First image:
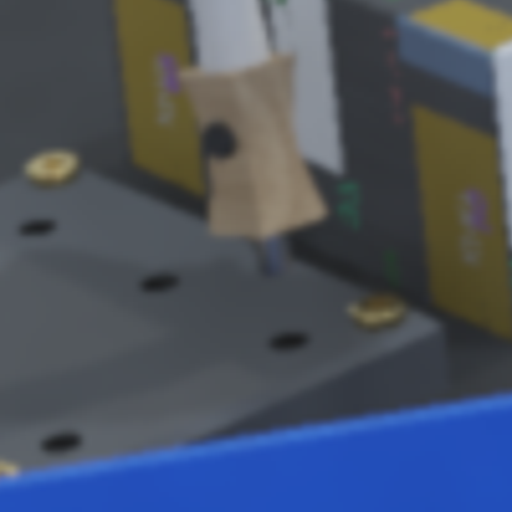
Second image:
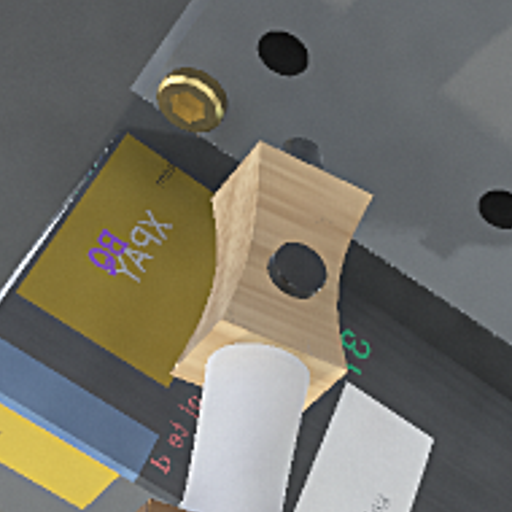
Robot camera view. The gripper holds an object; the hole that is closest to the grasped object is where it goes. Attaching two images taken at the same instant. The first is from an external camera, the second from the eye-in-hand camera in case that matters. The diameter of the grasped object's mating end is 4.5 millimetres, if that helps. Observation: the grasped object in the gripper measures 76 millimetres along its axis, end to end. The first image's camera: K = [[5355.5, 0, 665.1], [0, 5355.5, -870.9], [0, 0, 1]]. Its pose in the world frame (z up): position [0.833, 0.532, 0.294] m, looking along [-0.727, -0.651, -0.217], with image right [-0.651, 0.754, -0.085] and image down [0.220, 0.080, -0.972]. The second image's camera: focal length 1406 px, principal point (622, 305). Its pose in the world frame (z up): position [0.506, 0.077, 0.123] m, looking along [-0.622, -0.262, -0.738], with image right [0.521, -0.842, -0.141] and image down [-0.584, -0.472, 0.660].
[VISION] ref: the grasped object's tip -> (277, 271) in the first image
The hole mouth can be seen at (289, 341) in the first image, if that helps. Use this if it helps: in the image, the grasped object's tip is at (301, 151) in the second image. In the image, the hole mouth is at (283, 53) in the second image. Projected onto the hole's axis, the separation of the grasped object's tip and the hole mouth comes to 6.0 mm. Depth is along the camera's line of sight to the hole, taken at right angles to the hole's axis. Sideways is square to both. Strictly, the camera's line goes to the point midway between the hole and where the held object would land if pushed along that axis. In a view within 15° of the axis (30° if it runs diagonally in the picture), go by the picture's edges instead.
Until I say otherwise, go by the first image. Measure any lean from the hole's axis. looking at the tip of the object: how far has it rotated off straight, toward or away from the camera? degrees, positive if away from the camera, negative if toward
-12°
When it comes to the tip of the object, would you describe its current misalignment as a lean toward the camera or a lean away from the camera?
Toward
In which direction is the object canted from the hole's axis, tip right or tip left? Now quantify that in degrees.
right, 5°
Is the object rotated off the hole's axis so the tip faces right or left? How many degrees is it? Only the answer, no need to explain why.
right, 5°
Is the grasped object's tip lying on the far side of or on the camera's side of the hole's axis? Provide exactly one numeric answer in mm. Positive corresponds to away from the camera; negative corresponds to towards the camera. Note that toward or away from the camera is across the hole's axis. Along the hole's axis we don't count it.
+7.6
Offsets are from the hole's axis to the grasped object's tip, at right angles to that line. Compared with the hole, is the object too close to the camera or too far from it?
Too far
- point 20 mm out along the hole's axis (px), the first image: (272, 190)
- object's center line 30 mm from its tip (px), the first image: (230, 34)
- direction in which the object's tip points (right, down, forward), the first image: [0.19, 0.98, 0.01]
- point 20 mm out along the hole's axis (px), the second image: (210, 174)
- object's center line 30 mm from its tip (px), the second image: (251, 408)
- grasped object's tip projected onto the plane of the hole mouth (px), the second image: (319, 116)
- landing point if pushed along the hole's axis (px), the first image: (281, 316)
